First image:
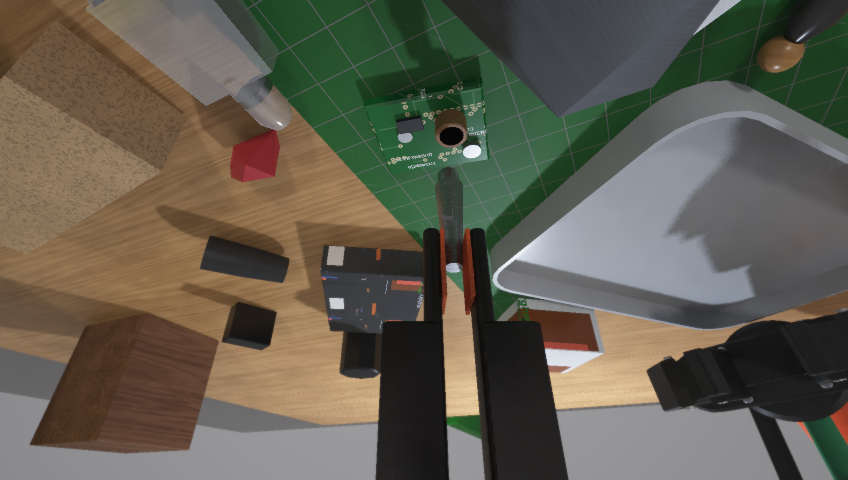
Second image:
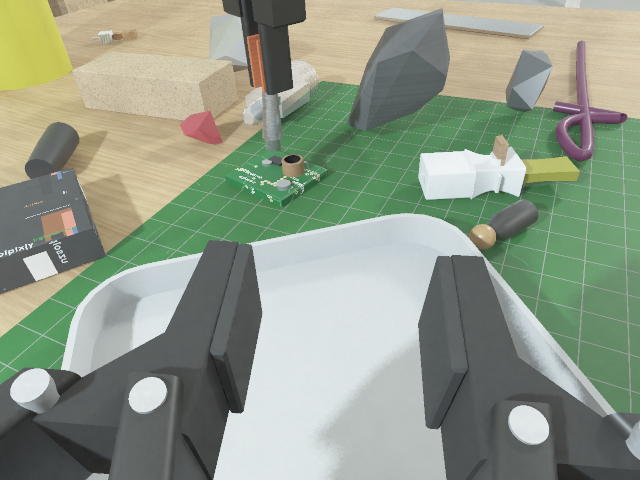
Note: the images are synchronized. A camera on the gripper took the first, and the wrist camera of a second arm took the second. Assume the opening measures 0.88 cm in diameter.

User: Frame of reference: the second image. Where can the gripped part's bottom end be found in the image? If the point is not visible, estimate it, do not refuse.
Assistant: (273,148)

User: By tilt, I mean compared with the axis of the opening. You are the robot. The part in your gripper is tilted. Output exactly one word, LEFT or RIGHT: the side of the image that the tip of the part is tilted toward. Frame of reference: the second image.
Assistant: LEFT

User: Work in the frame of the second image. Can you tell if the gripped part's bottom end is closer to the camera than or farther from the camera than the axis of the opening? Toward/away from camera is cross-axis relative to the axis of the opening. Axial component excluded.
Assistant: Closer

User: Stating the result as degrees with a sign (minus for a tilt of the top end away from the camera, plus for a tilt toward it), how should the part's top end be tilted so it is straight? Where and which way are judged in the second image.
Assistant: +2°

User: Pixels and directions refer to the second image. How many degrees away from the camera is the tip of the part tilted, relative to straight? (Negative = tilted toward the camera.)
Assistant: -2°

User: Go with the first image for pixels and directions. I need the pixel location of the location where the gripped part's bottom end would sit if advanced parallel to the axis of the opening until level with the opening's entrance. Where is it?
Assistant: (446,156)

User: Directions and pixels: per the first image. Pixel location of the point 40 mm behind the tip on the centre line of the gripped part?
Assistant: (453,265)

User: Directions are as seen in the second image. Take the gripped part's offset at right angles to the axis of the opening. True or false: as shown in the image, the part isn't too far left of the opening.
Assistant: False

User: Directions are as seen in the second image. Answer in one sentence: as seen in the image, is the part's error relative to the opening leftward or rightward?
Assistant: Its error is leftward.

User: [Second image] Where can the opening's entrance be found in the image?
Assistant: (292,159)

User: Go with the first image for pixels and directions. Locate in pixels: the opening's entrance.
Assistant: (451,136)

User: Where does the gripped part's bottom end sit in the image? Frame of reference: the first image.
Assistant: (448,174)

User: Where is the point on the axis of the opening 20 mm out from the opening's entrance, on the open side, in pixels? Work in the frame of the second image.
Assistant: (288,123)

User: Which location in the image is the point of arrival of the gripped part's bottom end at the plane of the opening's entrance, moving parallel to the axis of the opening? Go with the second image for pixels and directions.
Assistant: (275,164)

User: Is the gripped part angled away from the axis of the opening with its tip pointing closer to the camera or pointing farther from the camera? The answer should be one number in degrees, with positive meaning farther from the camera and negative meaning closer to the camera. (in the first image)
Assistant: 4

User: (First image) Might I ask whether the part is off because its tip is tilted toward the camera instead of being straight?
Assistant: No
